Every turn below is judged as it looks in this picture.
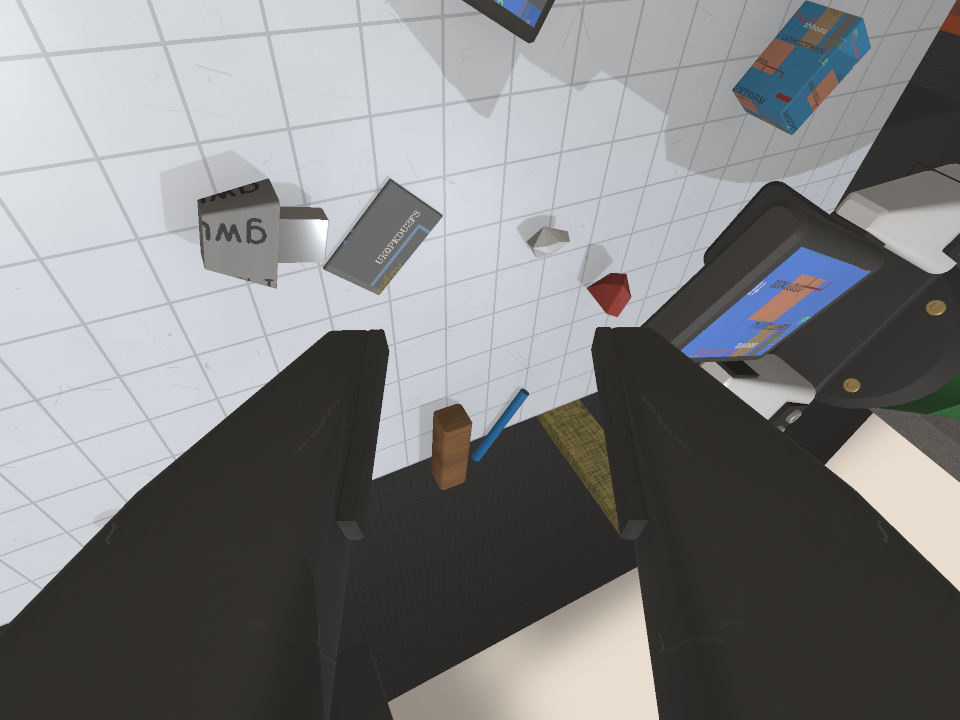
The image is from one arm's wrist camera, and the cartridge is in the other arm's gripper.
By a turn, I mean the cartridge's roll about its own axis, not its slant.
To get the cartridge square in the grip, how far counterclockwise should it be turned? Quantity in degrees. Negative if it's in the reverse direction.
10.2
